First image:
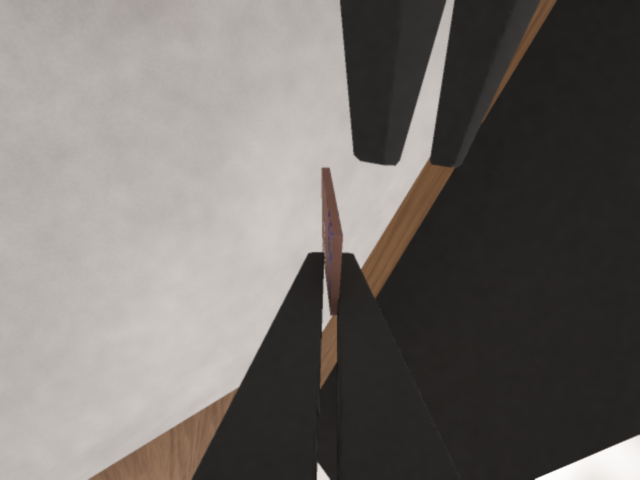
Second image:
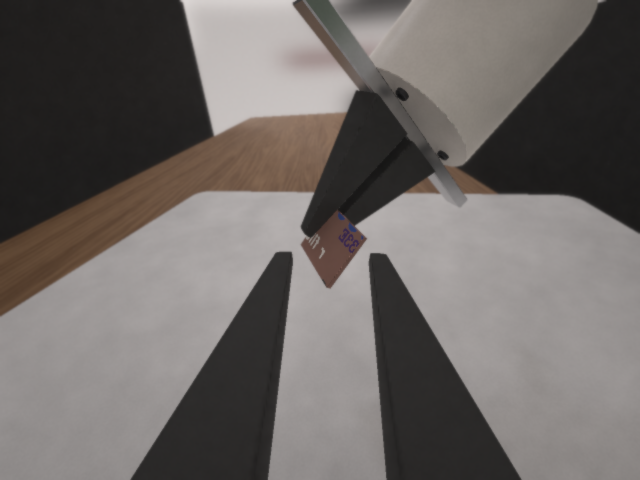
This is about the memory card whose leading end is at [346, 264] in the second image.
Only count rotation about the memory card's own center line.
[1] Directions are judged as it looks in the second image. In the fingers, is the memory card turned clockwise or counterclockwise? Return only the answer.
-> Counterclockwise
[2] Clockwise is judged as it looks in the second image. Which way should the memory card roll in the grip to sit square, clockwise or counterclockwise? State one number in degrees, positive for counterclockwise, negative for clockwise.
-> -7
